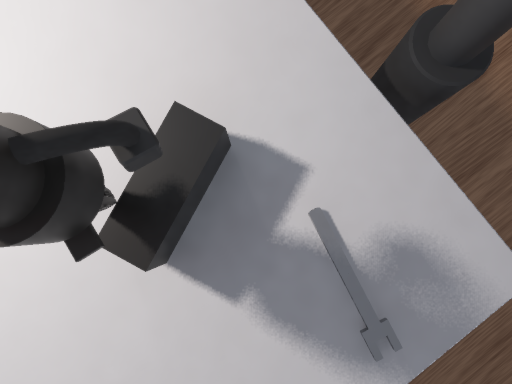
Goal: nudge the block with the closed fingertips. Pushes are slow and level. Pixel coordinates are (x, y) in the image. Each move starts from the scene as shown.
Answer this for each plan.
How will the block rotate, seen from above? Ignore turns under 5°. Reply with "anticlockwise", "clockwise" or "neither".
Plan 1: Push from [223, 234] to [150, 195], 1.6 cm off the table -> clockwise
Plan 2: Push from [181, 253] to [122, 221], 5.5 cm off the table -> clockwise
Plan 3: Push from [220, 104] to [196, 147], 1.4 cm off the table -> neither
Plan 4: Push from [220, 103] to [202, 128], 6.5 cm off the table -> neither
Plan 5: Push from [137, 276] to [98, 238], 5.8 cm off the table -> clockwise
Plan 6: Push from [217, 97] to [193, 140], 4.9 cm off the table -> neither
